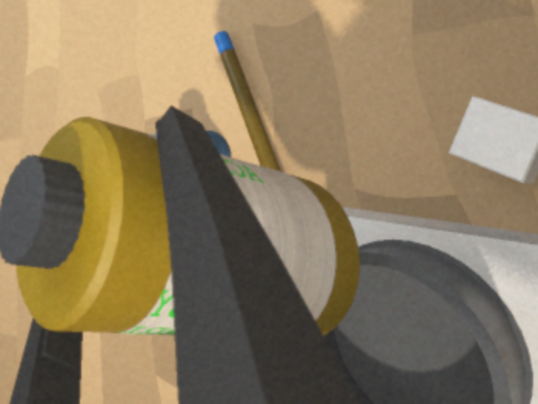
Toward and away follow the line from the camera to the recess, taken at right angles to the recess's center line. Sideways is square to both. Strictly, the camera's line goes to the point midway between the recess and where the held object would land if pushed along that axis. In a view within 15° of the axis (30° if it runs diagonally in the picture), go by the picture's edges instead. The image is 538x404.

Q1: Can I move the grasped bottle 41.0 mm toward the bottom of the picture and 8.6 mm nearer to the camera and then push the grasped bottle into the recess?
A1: No. Swing the grasped bottle's rear end 14° toward the bottom of the picture and 7° nearer to the camera, pivoting on its leading end. Then make that move, and slide it straight in.
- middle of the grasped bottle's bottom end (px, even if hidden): [292, 253]
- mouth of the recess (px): [385, 361]
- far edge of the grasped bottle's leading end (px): [244, 281]
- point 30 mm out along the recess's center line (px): [354, 385]
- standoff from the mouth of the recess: 8.5 mm
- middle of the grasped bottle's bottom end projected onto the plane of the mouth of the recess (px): [302, 251]
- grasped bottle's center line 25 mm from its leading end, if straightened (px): [261, 260]
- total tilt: 16°
